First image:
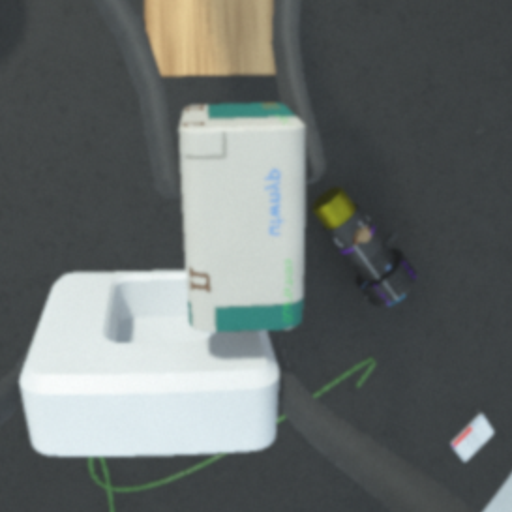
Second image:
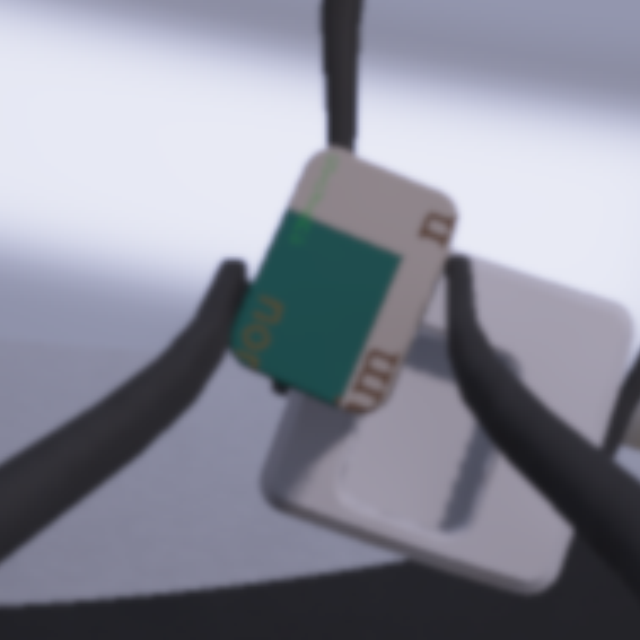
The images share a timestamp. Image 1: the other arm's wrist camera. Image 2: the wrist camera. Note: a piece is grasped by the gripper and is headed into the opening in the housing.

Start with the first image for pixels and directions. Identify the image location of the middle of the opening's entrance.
(158, 305)
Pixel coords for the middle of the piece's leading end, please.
(242, 296)
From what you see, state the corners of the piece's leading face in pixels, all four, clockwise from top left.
(193, 270), (282, 267), (301, 328), (191, 333)
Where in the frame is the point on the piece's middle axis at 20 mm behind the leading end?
(240, 187)
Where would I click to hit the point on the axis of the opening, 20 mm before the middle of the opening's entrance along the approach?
(154, 210)
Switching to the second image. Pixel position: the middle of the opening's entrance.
(429, 430)
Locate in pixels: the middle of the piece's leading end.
(356, 303)
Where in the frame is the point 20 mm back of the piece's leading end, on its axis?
(349, 289)
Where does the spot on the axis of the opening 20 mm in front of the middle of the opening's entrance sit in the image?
(431, 429)
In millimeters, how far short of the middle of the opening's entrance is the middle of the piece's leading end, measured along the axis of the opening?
7.9 mm
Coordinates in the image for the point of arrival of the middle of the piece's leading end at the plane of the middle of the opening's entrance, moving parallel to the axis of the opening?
(359, 310)
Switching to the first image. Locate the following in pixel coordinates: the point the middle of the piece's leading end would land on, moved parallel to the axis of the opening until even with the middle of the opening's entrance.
(241, 335)
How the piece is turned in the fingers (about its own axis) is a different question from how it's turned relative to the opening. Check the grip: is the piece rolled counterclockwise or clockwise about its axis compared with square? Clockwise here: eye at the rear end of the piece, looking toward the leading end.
clockwise
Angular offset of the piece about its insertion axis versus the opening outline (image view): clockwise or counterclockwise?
clockwise
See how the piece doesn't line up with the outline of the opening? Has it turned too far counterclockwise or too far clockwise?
clockwise
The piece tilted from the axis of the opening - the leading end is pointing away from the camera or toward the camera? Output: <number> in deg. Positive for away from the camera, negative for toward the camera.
-2
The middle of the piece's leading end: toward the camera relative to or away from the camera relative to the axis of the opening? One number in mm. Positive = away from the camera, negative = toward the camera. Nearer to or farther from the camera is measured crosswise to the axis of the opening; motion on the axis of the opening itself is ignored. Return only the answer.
-12.4
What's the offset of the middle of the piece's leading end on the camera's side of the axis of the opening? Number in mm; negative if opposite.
12.4
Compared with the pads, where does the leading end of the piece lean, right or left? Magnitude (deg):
right, 2°
